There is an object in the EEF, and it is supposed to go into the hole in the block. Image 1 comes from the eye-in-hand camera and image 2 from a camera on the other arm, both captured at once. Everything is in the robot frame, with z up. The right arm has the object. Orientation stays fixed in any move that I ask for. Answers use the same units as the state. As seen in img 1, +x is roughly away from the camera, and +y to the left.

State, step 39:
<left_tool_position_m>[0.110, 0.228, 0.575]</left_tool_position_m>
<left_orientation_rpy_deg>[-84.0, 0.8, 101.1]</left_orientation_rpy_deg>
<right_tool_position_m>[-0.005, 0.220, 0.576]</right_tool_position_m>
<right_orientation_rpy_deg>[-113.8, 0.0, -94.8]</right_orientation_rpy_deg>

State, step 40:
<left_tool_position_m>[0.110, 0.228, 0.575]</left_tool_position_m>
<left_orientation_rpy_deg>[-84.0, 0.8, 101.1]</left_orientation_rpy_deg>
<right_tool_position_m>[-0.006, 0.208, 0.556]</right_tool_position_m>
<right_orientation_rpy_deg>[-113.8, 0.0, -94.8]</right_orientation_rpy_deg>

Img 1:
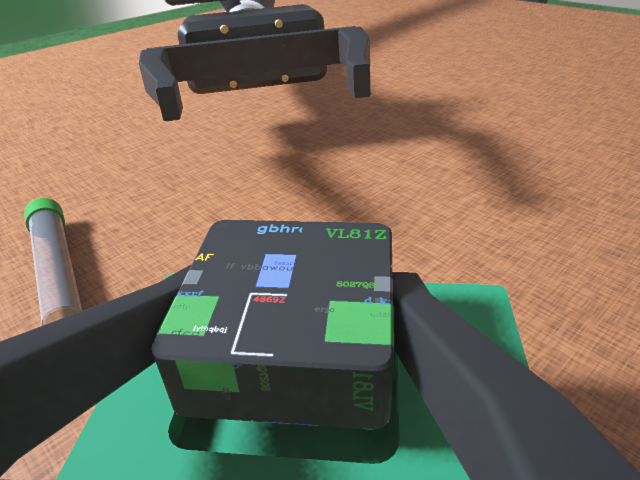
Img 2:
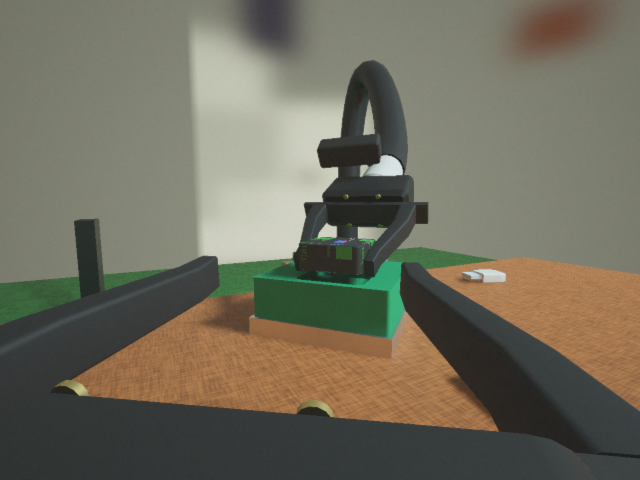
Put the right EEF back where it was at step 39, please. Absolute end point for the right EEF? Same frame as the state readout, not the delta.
[-0.005, 0.220, 0.576]

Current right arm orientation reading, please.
[-113.8, 0.0, -94.8]

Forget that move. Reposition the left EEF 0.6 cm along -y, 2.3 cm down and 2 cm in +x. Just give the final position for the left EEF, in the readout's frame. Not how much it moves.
[0.130, 0.222, 0.552]

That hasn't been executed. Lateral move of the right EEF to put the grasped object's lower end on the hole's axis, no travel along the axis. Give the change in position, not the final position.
[-0.001, 0.000, 0.000]
